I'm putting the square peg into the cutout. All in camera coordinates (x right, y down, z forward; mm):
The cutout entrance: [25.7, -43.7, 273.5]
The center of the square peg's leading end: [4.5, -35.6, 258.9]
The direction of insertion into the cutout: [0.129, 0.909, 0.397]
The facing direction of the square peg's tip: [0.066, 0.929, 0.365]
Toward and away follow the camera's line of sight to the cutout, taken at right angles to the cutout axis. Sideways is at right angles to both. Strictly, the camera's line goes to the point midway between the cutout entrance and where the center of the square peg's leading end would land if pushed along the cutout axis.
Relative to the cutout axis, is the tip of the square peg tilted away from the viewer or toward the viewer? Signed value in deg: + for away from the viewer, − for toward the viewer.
-2
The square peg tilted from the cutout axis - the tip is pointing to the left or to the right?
Left
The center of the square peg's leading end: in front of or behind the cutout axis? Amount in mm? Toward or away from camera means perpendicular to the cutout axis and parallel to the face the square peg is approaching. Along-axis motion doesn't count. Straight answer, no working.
In front, 17.1 mm
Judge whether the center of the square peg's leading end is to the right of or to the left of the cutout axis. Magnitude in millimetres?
Left, 20.8 mm
